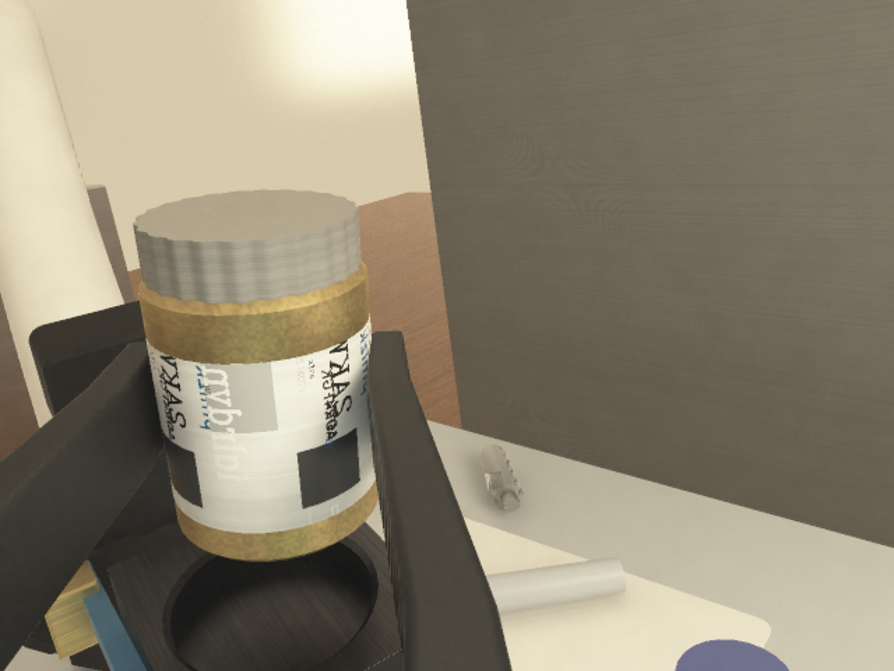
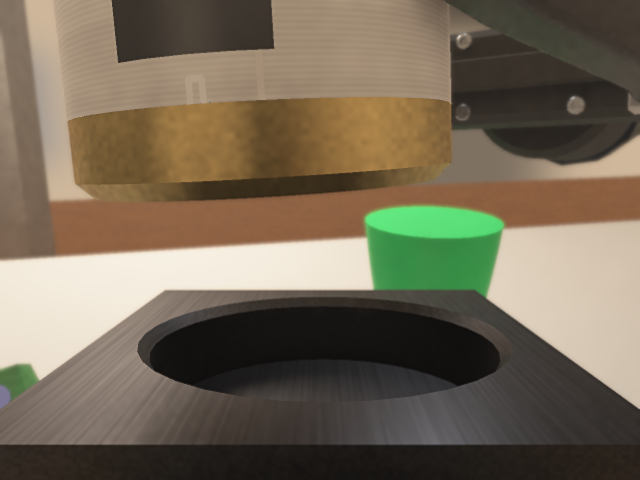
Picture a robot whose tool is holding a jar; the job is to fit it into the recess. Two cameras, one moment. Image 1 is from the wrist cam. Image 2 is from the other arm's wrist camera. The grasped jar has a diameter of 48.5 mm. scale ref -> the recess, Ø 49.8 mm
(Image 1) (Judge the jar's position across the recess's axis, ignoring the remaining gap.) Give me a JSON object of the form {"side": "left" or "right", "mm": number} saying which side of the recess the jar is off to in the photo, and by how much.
{"side": "right", "mm": 5.7}
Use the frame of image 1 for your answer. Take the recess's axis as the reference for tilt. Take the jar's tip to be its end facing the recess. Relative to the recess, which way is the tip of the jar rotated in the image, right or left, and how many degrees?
Left, 2 degrees
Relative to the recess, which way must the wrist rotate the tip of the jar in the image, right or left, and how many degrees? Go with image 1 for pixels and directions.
Right, 2 degrees
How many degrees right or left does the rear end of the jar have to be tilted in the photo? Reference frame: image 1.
2° left.
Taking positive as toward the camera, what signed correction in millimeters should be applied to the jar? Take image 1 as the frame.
+6.9 mm
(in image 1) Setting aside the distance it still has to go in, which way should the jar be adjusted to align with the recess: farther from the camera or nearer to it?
Nearer
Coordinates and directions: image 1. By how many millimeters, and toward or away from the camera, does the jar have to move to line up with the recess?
6.9 mm toward the camera.
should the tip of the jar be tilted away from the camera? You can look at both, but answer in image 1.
yes
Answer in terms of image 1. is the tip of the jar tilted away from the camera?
no
